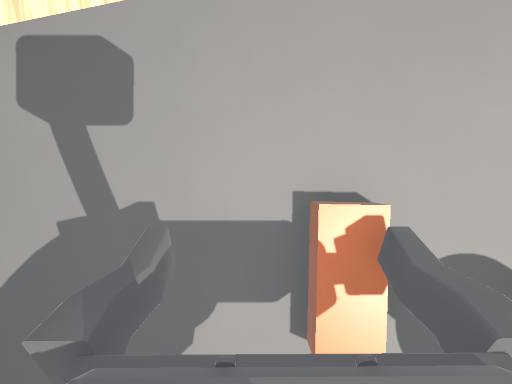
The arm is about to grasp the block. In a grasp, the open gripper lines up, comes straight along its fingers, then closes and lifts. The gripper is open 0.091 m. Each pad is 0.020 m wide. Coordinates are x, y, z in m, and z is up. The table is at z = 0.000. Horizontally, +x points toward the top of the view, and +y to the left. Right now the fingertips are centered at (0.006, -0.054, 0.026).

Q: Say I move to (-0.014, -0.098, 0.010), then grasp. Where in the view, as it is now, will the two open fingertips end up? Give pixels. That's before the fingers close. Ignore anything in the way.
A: (270, 278) and (454, 277)

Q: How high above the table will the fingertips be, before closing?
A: 0.010 m

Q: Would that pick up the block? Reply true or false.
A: true

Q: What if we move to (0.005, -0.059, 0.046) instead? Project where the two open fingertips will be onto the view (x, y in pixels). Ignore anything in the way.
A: (167, 260) and (420, 259)
